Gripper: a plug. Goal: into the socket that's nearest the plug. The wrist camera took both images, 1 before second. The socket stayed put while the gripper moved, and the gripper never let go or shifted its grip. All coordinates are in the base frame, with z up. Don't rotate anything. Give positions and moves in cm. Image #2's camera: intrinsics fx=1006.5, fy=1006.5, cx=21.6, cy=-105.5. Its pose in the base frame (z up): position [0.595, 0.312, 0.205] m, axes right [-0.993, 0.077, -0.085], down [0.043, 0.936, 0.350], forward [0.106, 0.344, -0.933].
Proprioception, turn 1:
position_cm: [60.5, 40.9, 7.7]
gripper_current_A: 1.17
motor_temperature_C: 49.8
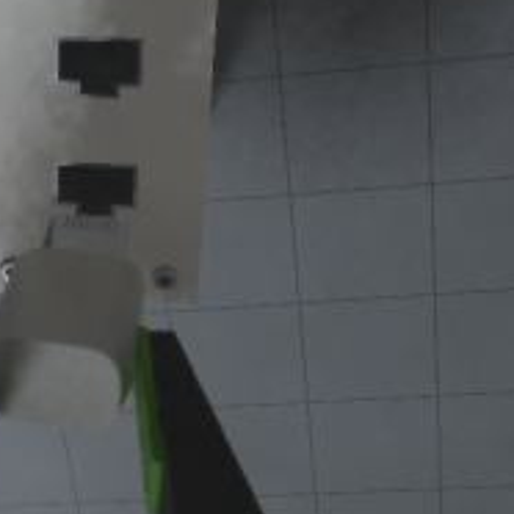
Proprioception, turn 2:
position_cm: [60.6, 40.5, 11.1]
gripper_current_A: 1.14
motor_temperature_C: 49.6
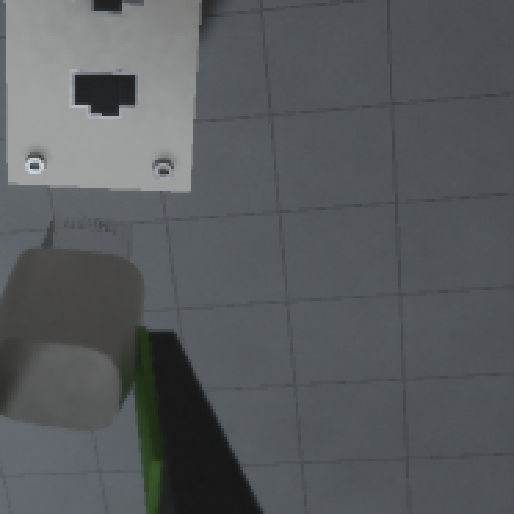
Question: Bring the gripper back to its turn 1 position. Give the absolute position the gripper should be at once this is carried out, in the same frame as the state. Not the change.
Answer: [60.5, 40.9, 7.7]
